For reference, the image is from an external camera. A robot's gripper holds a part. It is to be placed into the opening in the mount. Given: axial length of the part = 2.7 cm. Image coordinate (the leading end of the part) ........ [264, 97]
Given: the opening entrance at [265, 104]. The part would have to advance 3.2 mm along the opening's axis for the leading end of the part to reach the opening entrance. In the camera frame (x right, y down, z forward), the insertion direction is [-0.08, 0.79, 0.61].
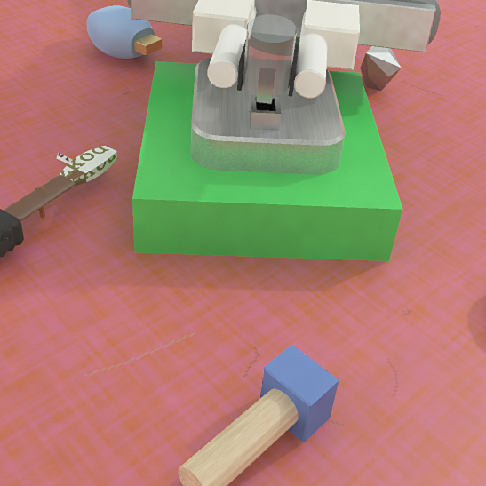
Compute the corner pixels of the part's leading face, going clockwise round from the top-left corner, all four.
[258, 91], [273, 93], [271, 104], [256, 102]
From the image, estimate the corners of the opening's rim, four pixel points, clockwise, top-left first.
[256, 97], [273, 98], [275, 110], [257, 109]
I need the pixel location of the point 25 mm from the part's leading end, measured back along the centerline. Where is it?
[271, 33]
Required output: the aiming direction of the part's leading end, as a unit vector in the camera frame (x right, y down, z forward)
[-0.08, 0.76, 0.64]
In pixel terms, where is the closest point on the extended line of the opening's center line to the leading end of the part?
[266, 96]
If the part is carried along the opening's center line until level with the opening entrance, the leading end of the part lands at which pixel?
[264, 105]
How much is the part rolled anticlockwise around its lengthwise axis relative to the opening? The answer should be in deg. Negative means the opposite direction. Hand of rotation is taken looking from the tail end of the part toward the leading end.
-8
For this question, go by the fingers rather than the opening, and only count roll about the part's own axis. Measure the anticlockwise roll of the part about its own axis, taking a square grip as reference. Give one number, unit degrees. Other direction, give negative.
0
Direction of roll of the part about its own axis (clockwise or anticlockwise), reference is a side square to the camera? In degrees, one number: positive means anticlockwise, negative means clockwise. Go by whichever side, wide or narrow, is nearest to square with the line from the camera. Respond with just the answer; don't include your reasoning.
-3
